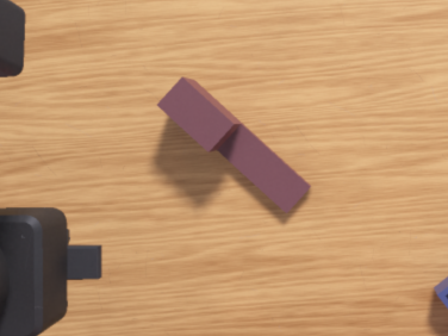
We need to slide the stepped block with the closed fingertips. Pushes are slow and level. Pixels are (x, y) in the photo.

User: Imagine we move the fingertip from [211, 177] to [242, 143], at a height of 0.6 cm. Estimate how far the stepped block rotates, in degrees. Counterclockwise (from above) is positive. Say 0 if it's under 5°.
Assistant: 25
